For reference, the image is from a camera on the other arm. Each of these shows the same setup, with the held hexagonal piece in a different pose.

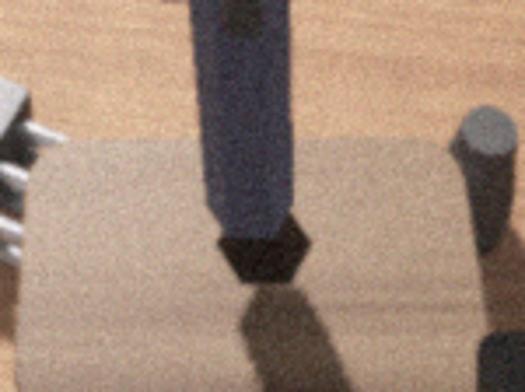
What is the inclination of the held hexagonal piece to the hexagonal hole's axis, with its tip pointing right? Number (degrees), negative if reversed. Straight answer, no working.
4.1
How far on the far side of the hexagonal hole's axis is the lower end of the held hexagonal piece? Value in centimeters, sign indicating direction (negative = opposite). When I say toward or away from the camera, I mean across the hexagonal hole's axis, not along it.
0.0
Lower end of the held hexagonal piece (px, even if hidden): [250, 206]
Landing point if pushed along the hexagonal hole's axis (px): [247, 244]

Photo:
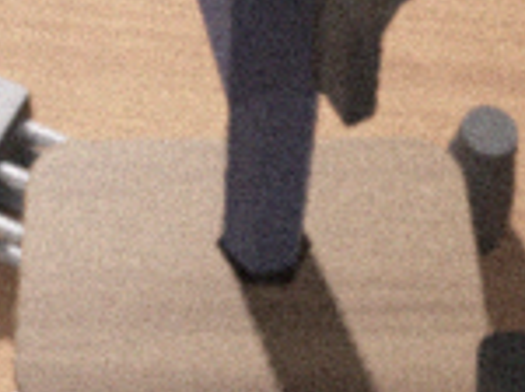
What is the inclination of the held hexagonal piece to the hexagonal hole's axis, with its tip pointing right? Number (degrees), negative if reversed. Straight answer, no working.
0.0
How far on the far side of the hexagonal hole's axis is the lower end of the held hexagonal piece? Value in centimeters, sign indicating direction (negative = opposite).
0.1
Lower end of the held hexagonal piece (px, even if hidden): [263, 237]
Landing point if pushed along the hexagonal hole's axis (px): [262, 238]

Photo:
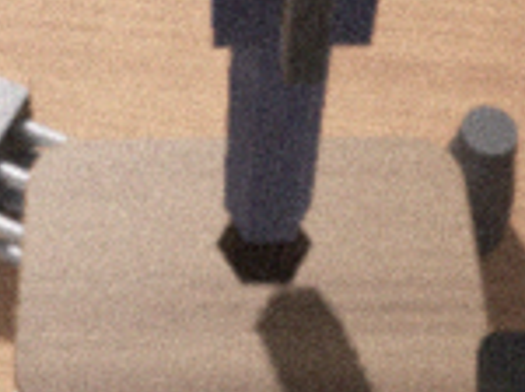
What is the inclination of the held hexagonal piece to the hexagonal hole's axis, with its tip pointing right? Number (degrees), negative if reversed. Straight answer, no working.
0.0
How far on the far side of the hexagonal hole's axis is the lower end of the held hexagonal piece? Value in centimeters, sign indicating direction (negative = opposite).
0.0
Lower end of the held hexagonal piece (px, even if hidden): [267, 207]
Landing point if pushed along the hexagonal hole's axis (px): [264, 243]

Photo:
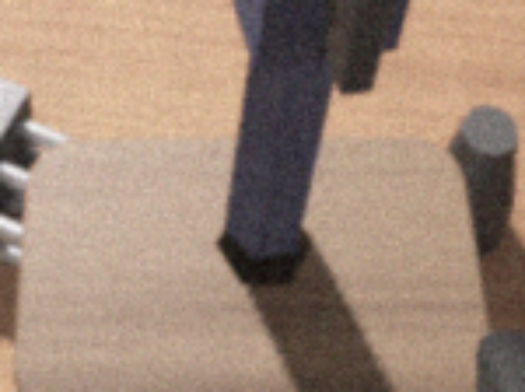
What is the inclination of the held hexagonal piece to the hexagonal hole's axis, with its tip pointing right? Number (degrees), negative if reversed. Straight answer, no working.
-2.9
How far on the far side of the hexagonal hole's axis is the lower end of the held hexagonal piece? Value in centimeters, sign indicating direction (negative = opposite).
0.2
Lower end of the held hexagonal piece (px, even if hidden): [264, 223]
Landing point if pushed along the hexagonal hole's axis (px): [263, 229]

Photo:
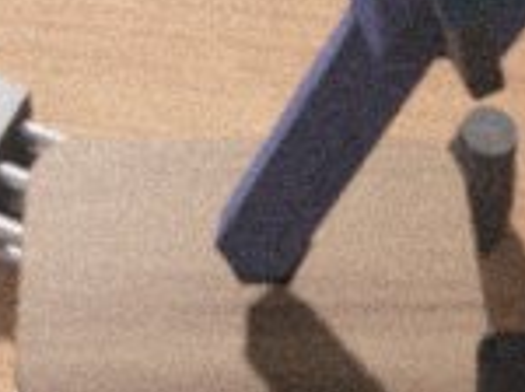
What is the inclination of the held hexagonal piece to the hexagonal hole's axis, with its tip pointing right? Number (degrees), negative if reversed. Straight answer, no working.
-18.4
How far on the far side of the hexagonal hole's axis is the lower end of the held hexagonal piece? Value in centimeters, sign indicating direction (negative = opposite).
-0.5
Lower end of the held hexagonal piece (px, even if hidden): [251, 245]
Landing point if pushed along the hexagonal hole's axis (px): [249, 270]

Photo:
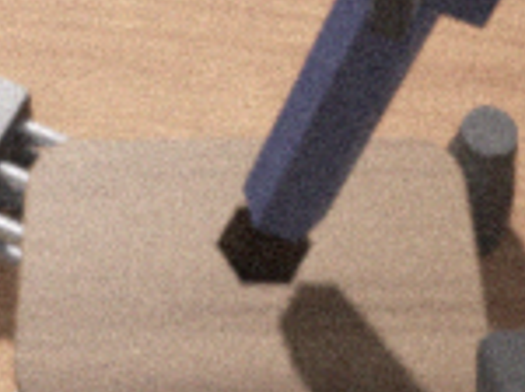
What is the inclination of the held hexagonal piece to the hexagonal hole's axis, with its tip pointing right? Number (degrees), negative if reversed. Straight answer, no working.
-14.0
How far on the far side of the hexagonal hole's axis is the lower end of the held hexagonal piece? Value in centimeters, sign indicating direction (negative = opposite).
0.0
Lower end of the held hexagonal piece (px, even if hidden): [281, 206]
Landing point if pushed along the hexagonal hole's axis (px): [278, 243]

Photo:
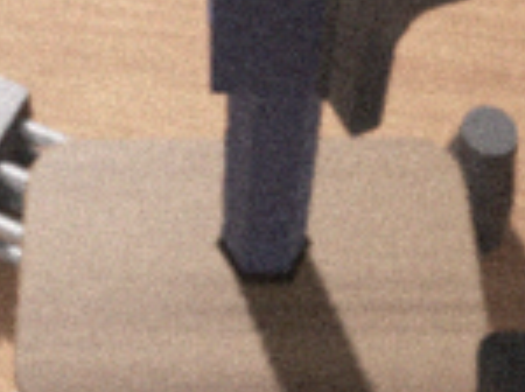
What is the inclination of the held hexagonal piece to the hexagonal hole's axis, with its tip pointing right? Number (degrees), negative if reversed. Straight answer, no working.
0.0
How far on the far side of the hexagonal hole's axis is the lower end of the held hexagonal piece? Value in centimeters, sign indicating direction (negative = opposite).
0.0
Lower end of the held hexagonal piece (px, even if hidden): [263, 237]
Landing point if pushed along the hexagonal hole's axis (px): [263, 242]
